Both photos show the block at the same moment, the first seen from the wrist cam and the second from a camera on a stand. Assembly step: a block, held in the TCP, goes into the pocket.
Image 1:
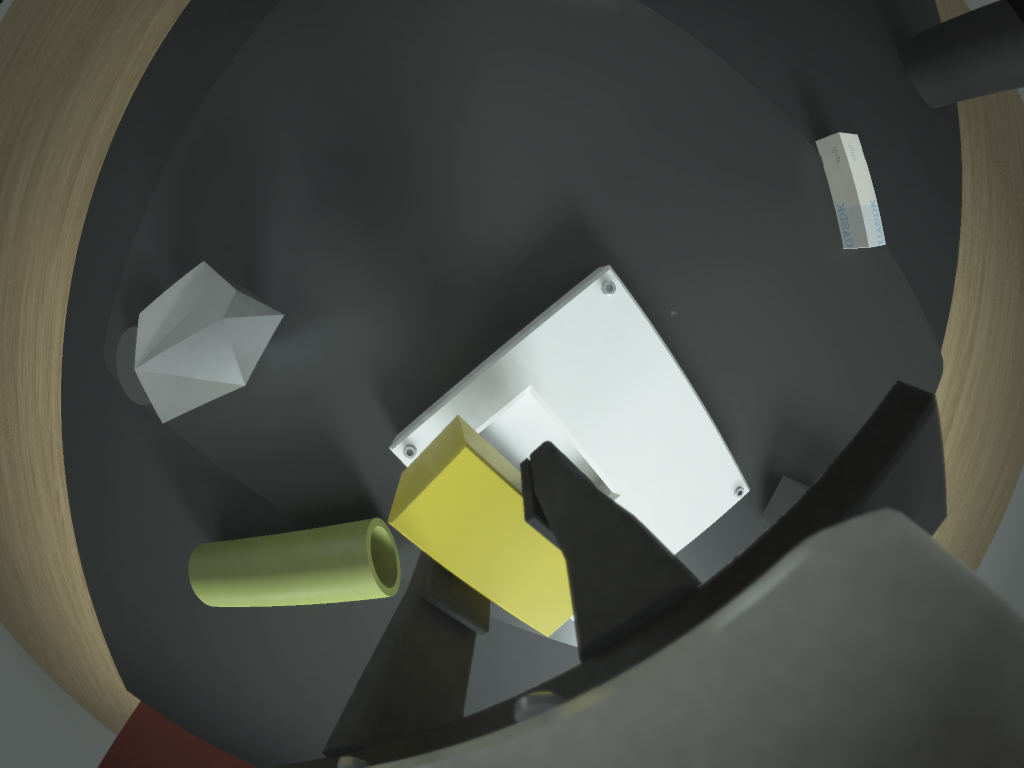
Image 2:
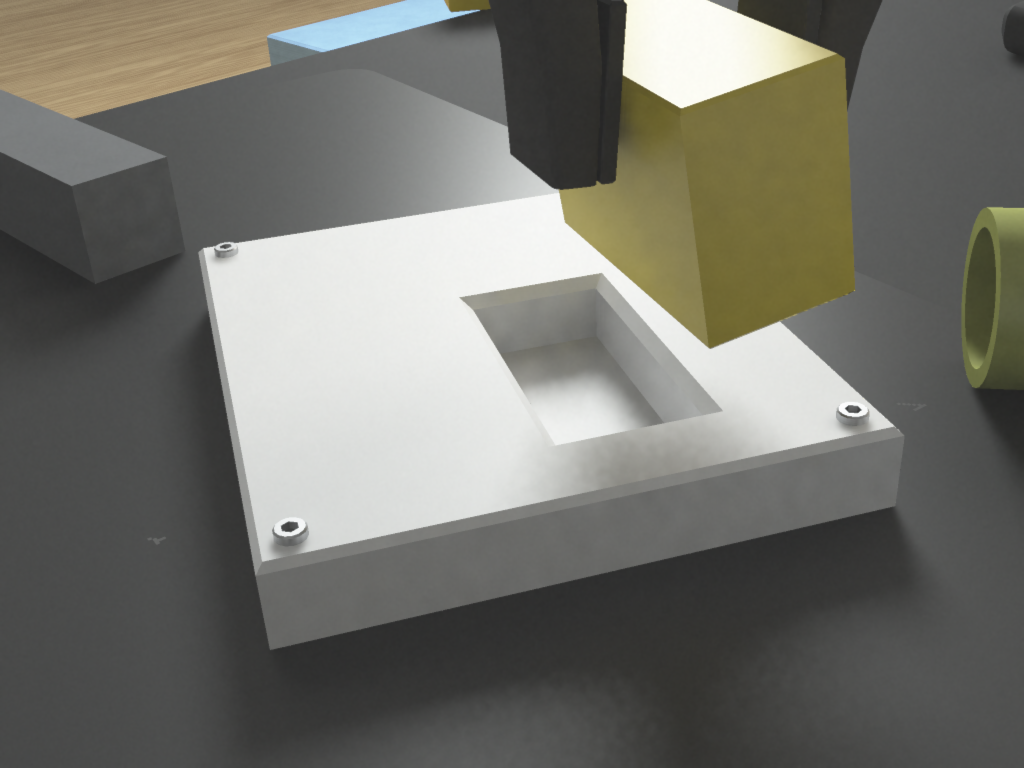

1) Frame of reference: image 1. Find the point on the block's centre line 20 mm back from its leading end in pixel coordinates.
[501, 527]
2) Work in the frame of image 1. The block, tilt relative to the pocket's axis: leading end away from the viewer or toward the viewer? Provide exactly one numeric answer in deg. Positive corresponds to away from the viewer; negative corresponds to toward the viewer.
5.3
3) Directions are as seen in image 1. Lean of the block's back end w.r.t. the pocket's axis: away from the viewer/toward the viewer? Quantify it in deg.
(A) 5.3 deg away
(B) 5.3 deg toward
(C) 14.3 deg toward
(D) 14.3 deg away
B
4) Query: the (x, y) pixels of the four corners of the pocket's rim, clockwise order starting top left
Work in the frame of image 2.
[472, 300], [595, 278], [705, 407], [557, 437]
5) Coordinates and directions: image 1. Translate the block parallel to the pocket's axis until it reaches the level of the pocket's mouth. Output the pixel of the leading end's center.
[490, 472]
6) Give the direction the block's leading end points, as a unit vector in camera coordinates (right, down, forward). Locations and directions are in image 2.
[0.19, 0.81, 0.55]
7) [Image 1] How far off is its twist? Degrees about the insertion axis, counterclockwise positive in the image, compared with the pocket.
+4.9
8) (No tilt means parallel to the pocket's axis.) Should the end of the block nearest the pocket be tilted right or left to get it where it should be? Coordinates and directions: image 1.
right
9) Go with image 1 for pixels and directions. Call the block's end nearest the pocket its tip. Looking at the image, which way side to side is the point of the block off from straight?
Left
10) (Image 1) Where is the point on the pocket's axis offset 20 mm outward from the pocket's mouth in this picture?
[558, 496]
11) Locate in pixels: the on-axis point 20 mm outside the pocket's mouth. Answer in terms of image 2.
[575, 238]
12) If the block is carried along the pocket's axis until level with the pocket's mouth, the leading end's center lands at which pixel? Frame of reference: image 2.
[693, 365]
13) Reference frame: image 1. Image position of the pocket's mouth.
[547, 469]
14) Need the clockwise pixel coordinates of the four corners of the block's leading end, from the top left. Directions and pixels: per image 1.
[457, 417], [569, 519], [520, 567], [405, 472]
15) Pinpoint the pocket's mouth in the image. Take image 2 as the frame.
[578, 348]
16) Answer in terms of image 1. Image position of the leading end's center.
[491, 498]
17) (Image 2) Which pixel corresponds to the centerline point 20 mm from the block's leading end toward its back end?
[681, 136]
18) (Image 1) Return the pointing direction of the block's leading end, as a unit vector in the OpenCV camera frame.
[-0.16, -0.11, 0.98]
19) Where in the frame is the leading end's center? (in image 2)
[696, 256]
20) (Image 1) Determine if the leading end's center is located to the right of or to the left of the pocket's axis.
left
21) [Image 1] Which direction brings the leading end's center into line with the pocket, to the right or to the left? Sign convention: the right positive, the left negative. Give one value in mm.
19
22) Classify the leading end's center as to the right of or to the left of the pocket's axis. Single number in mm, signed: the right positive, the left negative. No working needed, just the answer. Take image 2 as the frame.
19
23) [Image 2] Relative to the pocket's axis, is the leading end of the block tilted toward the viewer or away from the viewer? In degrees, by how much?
4.4 deg away
